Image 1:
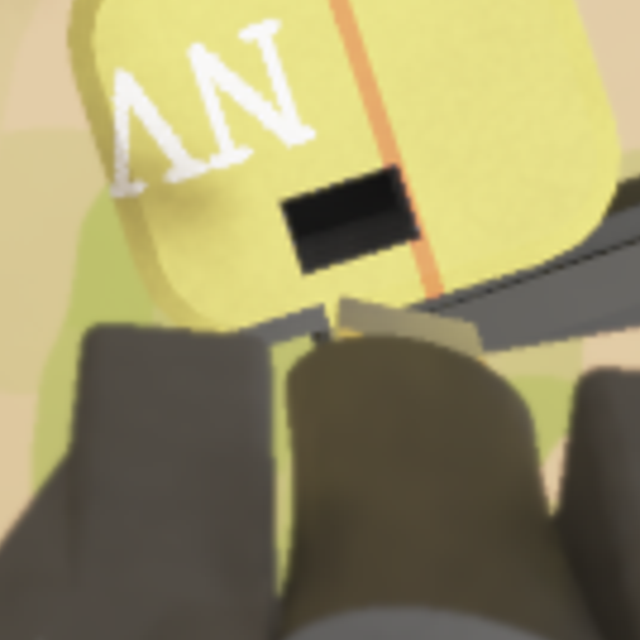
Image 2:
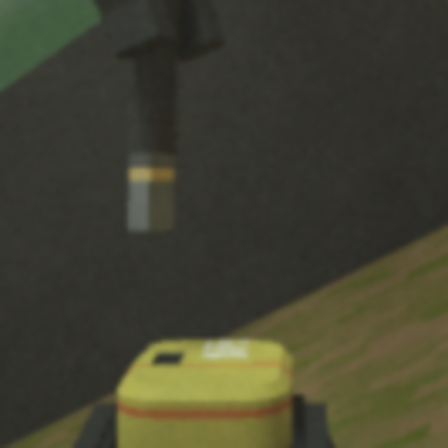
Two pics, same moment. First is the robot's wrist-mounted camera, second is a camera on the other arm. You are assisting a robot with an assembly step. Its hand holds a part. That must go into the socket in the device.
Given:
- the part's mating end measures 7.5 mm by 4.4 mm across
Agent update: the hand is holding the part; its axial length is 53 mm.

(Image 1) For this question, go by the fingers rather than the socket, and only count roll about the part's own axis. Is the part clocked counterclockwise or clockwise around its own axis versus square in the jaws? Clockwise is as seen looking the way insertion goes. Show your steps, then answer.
Across its tip, its midline runs from [331, 332] to [466, 361]
Square in the fingers, that would run from [330, 339] to [467, 353]
So it's rolled about 6° clockwise
Final answer: Clockwise

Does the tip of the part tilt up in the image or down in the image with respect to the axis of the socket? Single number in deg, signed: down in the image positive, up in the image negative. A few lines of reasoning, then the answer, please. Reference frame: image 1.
Tip at [399, 346]
30 mm back along its center line: [423, 511]
If it were straight, that would be at [470, 499]
The difference has a component of 13.4 px down in the image
At about 24.04 px/mm, that's 13.4 / 24.04 = 0.6 mm
Its tail end leans asin(0.6 / 30) = 1° that way, so its tip points up in the image
Final answer: -1

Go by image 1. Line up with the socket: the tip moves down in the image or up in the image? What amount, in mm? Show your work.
Tip at [399, 346], socket at [350, 219]
Gap along the axis ≈ 22.3 mm
Pushed straight in, it lands at [365, 273]
Its miss has a component of 54.0 px down in the image
Scale that way ≈ 15.35 px/mm
Offset = 54.0 / 15.35 = 3.5 mm
Final answer: Up, 3.5 mm

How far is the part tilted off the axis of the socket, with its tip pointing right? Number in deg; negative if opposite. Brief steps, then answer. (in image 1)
Tip at [399, 346]
30 mm back along its center line: [423, 511]
If it were straight, that would be at [470, 499]
The difference has a component of 47.4 px left
At about 23.98 px/mm, that's 47.4 / 23.98 = 2.0 mm
Its tail end leans asin(2.0 / 30) = 4° that way, so its tip points right
Final answer: 4

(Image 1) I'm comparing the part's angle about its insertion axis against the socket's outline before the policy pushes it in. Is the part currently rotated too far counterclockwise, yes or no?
No.

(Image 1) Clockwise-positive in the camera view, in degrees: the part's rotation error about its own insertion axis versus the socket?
29°
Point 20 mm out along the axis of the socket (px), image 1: [377, 275]
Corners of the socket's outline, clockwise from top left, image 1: [279, 201], [396, 164], [421, 237], [303, 274]
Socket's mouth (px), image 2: [168, 358]
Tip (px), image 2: [150, 230]
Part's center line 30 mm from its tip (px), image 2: [155, 65]
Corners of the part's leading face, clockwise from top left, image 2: [127, 230], [153, 228], [172, 229], [147, 231]
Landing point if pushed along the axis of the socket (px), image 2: [148, 358]

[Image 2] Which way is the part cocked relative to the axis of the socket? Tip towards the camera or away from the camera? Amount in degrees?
Towards, 4 degrees

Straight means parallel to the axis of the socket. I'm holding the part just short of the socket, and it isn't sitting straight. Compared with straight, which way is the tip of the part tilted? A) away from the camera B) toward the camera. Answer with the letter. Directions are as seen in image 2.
B
